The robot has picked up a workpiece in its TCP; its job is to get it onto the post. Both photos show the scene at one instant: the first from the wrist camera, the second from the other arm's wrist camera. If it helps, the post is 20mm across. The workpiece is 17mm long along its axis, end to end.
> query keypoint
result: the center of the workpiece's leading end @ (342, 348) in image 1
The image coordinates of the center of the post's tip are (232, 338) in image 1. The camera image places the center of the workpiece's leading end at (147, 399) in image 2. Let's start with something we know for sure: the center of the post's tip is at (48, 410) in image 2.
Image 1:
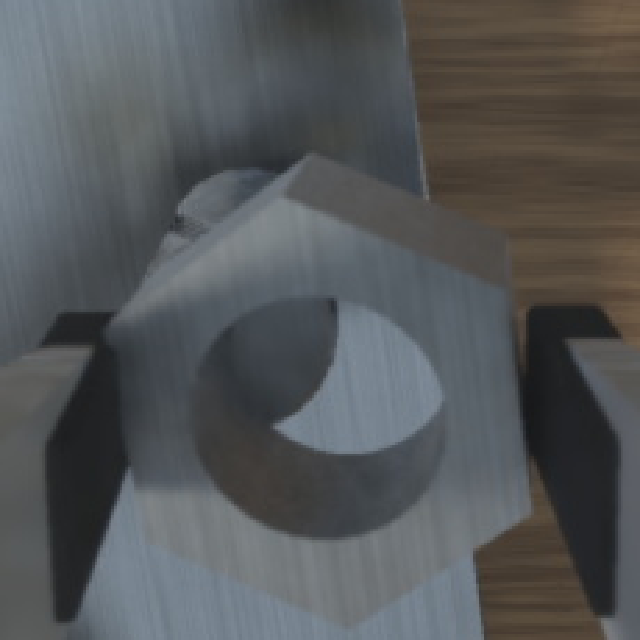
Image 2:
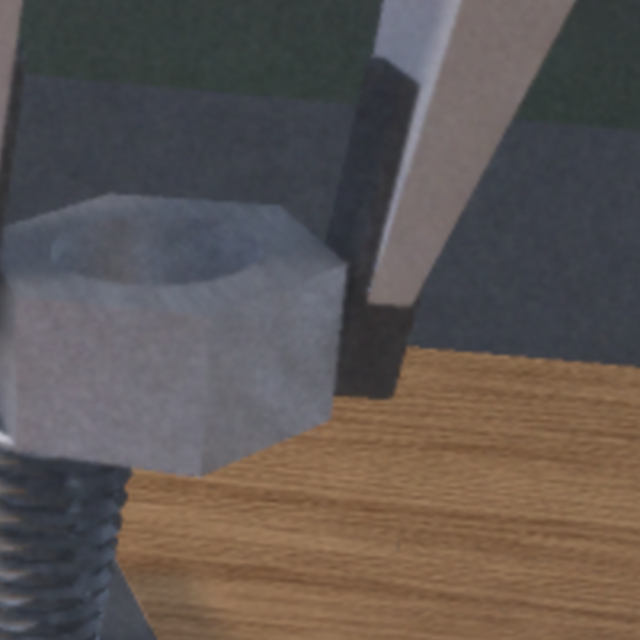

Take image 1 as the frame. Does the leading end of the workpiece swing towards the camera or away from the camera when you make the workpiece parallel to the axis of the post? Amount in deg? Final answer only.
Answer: 2° away

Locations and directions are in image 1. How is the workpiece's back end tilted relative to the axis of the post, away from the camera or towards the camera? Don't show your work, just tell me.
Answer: Away
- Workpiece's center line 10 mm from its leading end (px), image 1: (328, 388)
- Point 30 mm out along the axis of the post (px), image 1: (206, 465)
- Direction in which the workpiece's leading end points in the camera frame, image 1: [0.15, -0.23, 0.96]
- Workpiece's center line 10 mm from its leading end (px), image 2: (151, 312)
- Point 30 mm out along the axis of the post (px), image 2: (91, 136)
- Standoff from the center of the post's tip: 2 mm
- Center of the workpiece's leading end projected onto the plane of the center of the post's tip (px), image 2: (144, 419)
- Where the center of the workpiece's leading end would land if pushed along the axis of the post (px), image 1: (341, 340)
